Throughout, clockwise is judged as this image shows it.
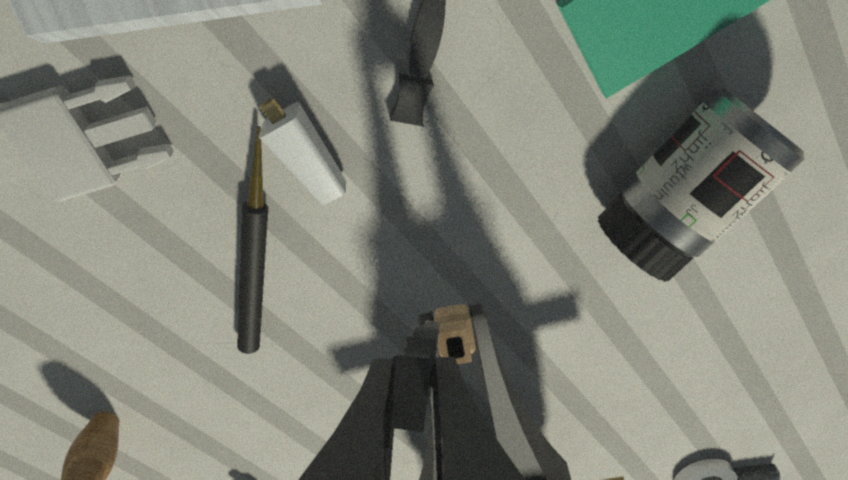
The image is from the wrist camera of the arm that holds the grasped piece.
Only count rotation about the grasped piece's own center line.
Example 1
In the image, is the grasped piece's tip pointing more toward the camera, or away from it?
Away
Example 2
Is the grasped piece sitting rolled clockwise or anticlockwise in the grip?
Clockwise
